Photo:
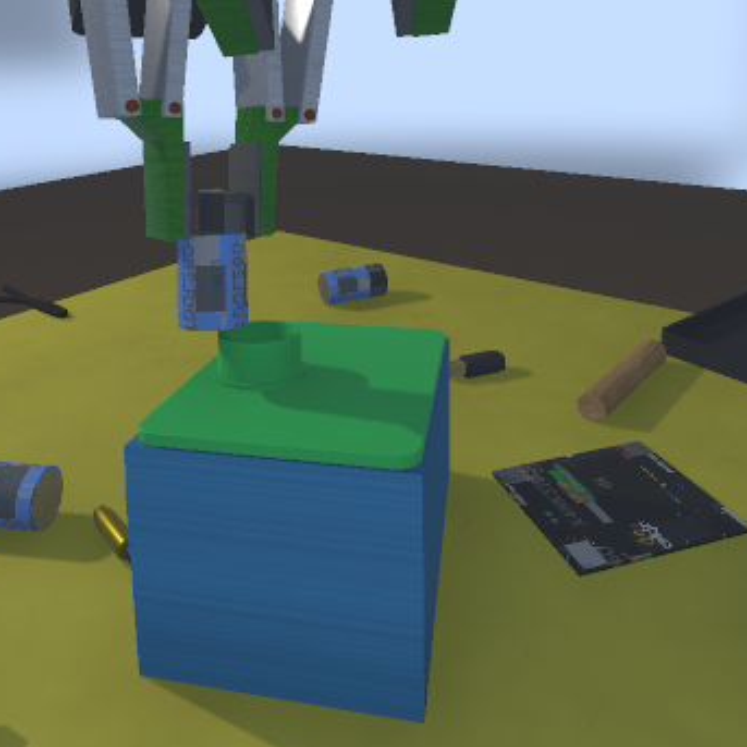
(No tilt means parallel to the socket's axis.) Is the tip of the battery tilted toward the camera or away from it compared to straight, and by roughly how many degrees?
Toward the camera, 6°
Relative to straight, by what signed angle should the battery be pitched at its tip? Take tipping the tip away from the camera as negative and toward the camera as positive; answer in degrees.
-6°
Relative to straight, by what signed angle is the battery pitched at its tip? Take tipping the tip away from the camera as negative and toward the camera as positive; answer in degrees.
+6°
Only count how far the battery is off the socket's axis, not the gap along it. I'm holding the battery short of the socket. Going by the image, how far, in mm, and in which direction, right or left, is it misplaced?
17.5 mm, left
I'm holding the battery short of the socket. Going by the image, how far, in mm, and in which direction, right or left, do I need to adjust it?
17.5 mm, right
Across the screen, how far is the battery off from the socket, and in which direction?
17.5 mm to the left
